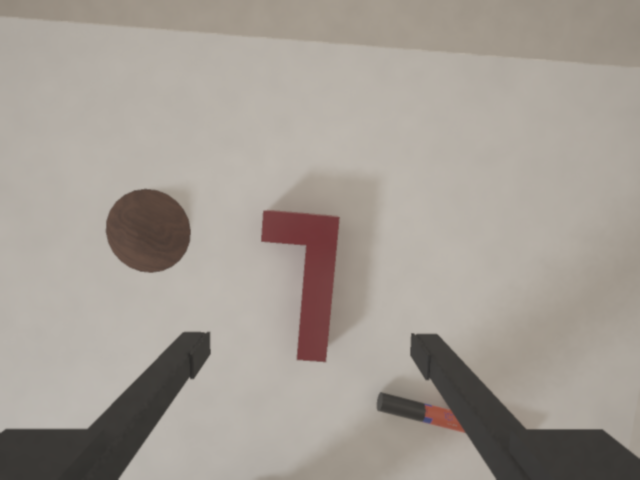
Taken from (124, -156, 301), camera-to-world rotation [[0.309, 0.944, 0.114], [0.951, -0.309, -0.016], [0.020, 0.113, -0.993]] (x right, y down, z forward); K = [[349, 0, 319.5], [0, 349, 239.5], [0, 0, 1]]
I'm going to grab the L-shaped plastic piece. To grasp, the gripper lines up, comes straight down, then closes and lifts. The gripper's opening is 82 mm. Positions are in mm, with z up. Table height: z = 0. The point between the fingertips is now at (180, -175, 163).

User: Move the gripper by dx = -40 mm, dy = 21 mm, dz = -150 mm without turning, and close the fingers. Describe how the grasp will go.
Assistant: A finger hits the L-shaped plastic piece on the way in.

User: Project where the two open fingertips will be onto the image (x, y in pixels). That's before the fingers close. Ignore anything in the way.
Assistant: (271, 216) and (371, 217)

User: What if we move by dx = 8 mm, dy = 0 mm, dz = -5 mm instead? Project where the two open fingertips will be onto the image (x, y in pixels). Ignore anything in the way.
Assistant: (220, 354) and (412, 356)

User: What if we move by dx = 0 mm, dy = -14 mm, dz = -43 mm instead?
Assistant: (208, 318) and (362, 319)

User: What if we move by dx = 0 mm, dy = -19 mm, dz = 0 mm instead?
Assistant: (167, 356) and (366, 357)

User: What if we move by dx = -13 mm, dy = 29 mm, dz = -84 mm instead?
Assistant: (284, 257) and (411, 258)

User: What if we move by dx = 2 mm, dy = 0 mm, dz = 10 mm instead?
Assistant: (205, 359) and (419, 360)

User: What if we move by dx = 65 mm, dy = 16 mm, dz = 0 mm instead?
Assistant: (297, 469) and (486, 469)

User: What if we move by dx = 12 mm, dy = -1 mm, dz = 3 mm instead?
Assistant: (217, 373) and (418, 374)

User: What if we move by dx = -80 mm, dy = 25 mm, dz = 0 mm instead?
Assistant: (200, 131) and (414, 135)
